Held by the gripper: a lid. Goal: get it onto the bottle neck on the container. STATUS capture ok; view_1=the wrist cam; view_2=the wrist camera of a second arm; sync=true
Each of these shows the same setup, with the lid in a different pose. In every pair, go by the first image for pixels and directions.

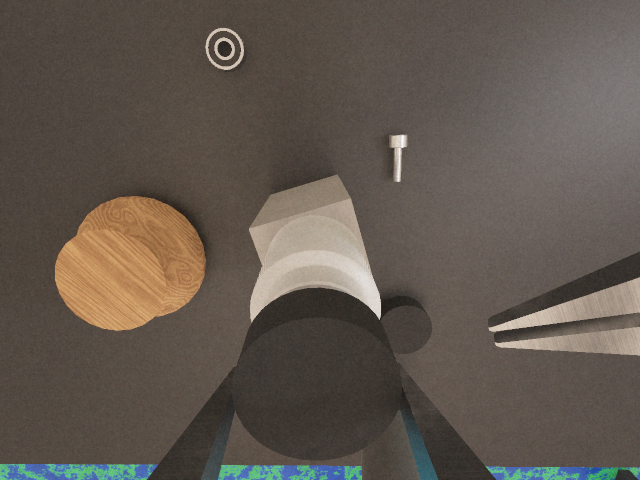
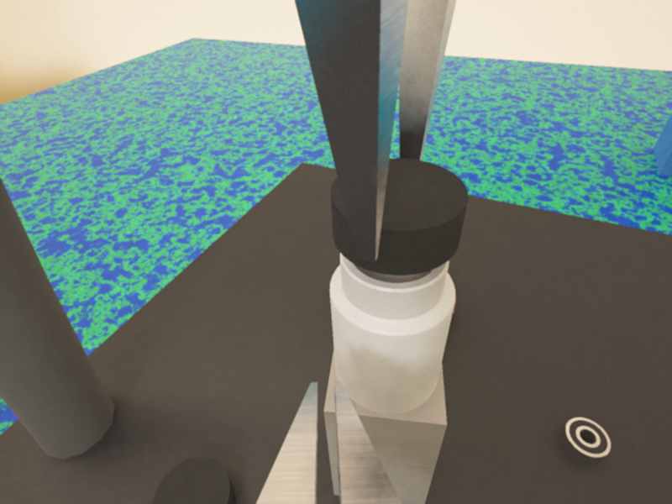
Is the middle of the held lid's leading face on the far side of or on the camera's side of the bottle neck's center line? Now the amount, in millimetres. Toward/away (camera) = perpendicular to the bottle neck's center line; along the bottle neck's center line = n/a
0.0 mm
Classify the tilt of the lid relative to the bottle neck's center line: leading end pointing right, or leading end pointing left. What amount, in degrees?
0°
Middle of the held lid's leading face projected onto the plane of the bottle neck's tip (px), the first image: (316, 338)
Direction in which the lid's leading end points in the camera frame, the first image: [-0.02, -0.29, 0.96]

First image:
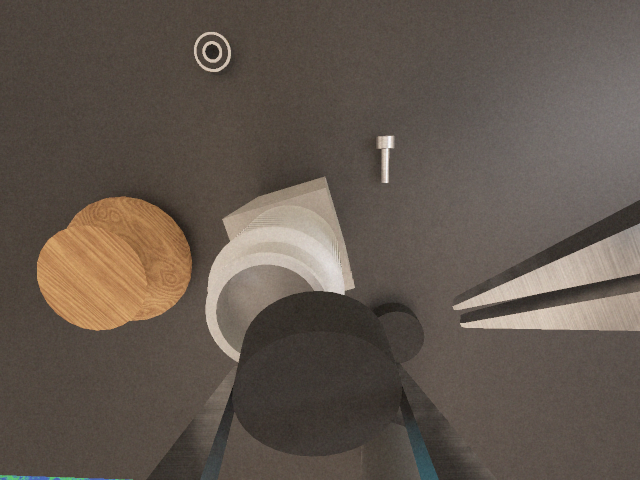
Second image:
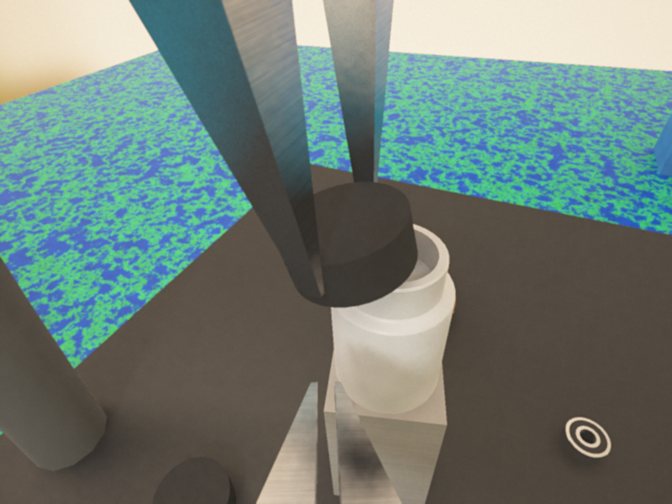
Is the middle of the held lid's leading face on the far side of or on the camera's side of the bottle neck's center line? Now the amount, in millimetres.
Far side, 9.0 mm
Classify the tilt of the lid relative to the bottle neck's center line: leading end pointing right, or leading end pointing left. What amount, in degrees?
Left, 5°
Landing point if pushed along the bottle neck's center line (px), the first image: (315, 344)
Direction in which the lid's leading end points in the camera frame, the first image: [-0.05, -0.41, 0.91]
